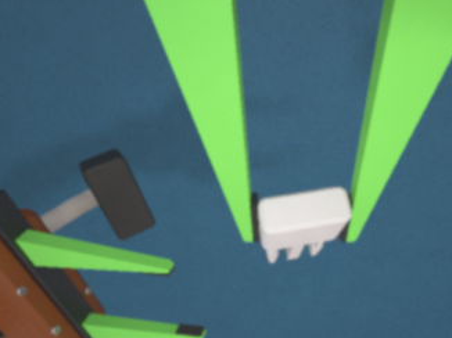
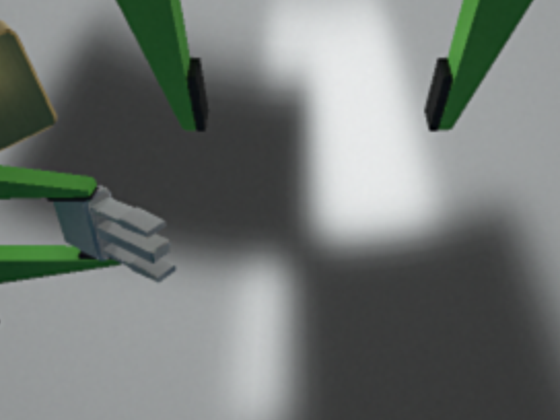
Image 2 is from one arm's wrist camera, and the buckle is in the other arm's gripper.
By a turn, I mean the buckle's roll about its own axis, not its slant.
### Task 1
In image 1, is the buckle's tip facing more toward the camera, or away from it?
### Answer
Away

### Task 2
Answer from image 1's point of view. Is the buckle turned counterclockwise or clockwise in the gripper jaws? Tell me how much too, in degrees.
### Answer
11° counterclockwise

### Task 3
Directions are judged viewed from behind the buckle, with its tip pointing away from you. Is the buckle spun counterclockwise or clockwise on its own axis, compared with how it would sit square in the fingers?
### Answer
Counterclockwise

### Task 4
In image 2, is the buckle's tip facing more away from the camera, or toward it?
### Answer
Toward

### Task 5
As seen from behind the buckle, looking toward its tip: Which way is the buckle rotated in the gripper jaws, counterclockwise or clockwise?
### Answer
Counterclockwise
